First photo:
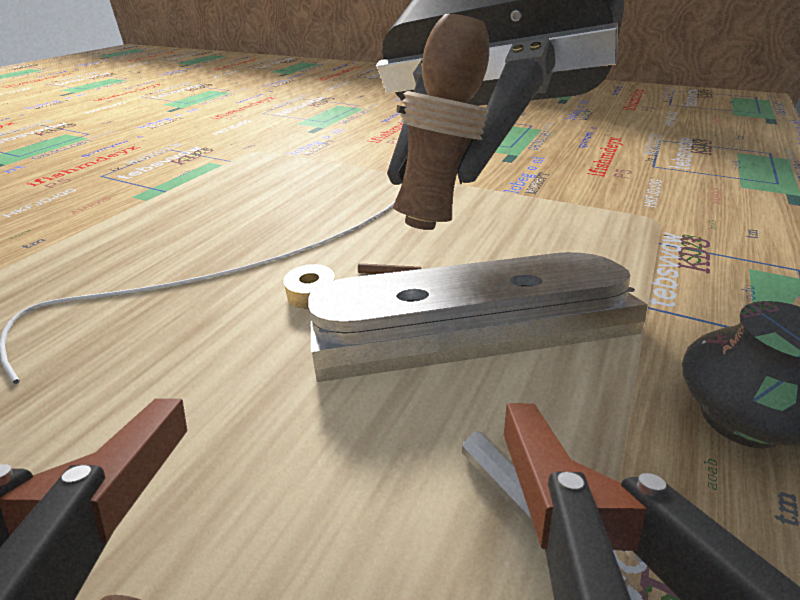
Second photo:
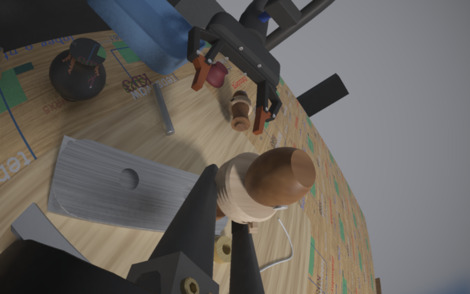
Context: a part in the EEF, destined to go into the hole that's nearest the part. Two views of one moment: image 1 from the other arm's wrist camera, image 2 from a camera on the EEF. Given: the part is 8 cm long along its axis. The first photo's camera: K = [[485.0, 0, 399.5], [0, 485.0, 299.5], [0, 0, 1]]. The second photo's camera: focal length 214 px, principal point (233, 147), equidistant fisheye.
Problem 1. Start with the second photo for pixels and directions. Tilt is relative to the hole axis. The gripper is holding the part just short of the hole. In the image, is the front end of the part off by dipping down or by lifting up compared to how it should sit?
down
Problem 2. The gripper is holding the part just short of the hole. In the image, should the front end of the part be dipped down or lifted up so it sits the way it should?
up
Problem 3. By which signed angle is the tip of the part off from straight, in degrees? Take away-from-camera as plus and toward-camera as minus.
+14°
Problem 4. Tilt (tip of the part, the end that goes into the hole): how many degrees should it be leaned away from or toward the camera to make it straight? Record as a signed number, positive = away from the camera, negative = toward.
-14°
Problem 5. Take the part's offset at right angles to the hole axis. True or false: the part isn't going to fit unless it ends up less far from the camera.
False
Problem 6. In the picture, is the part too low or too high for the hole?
It's too low in the picture.
